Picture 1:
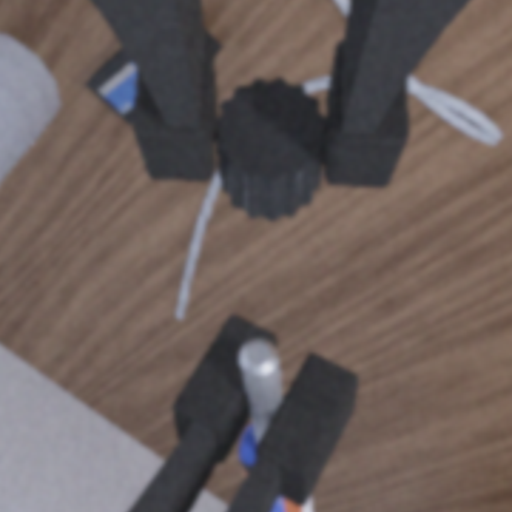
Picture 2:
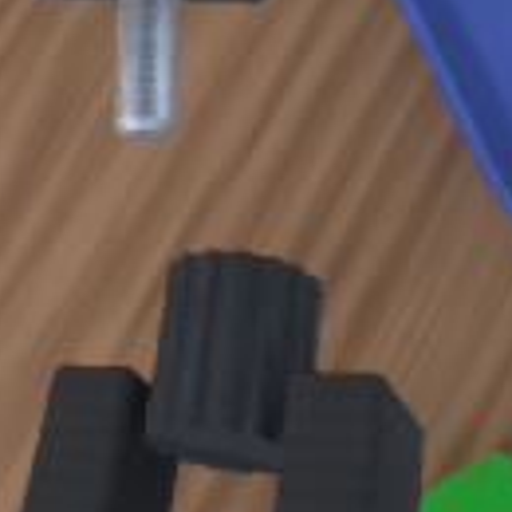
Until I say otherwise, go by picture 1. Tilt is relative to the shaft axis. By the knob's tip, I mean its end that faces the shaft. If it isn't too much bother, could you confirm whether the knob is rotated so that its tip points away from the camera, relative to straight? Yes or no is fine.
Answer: Yes

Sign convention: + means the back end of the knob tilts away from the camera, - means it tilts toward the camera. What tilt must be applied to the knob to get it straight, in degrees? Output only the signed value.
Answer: +9.6

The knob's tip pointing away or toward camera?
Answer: away

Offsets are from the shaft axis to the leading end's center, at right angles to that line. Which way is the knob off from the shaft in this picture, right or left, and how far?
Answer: Right, 5 mm

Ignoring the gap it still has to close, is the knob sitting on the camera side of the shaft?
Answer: No
